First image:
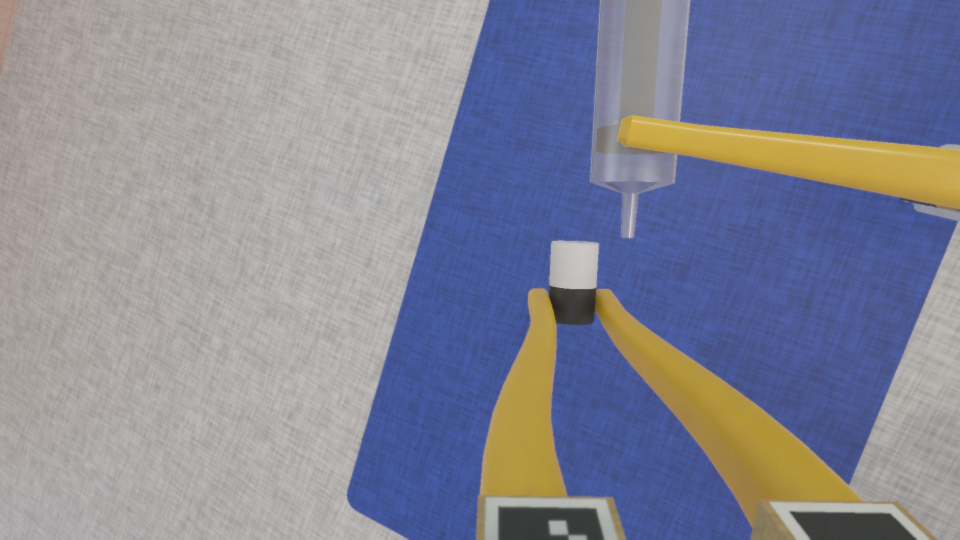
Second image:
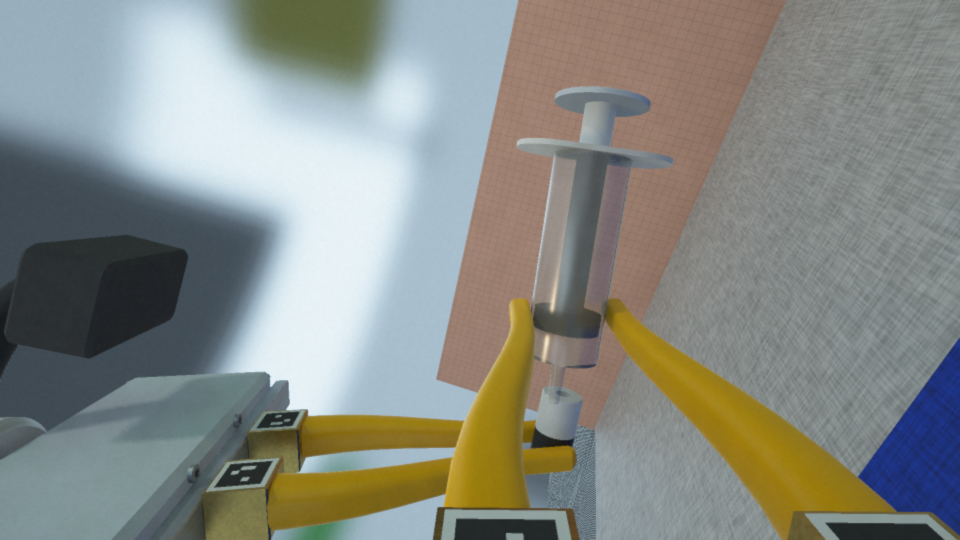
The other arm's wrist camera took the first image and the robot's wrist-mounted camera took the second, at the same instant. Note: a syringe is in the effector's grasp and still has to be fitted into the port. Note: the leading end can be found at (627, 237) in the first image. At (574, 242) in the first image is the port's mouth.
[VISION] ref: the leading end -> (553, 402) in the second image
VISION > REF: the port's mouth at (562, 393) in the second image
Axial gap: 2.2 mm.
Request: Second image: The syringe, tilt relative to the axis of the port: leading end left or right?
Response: Right
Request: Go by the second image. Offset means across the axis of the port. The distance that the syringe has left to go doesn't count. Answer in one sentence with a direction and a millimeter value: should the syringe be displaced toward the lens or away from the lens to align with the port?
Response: It should be displaced 15.9 mm away from the lens.
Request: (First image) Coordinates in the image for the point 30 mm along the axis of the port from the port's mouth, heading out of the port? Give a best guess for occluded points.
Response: (580, 143)
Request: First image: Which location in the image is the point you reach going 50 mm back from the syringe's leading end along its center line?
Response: (640, 55)
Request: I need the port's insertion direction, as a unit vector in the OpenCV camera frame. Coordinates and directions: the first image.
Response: [-0.03, 0.99, 0.12]
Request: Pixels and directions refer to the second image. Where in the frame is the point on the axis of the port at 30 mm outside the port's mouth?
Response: (580, 312)
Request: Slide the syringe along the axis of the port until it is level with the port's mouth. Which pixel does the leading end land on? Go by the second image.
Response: (551, 408)
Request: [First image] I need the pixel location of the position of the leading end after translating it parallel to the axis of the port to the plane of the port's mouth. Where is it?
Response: (626, 245)
